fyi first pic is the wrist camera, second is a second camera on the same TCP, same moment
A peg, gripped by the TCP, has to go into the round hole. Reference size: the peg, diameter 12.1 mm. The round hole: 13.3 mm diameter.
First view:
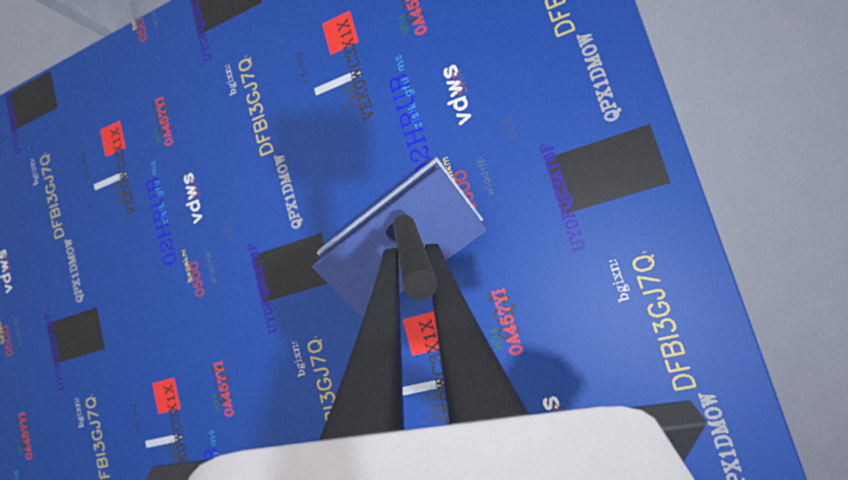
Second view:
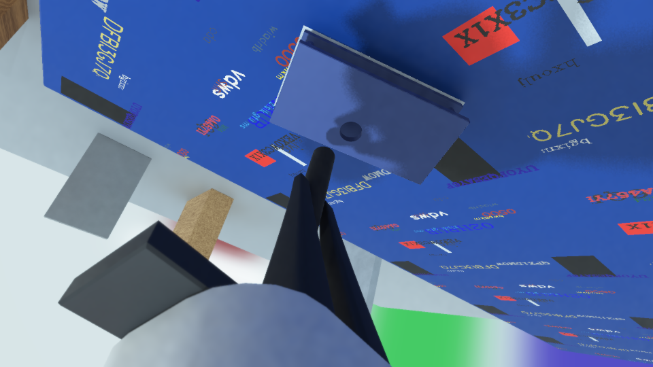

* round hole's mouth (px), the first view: (396,233)
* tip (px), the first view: (404,225)
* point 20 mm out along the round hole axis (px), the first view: (396,245)
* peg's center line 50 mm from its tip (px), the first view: (414,260)
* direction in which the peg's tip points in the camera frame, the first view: [-0.13, -0.33, 0.93]
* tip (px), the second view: (323,156)
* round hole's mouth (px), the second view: (350,131)
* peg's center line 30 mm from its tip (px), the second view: (314,188)
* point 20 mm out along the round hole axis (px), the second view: (349,150)
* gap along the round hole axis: 23.7 mm
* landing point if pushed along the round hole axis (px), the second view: (327,133)
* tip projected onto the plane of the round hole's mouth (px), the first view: (404,212)
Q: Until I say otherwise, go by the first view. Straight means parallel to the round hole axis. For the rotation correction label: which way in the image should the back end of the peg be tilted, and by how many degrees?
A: Left, 4°
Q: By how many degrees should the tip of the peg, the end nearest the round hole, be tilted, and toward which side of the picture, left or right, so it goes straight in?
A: 4° to the right
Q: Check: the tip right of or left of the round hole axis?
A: right
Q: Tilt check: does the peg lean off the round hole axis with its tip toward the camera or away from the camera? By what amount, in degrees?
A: away, 1 deg
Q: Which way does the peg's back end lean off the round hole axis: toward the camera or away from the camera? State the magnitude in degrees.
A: toward, 1 deg
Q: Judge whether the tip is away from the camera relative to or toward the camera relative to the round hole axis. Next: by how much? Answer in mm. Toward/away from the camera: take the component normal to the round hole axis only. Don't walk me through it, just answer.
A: toward, 13.2 mm
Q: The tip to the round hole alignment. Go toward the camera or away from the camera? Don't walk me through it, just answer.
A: away
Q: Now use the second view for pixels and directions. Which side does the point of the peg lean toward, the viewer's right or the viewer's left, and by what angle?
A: The viewer's right, 3°
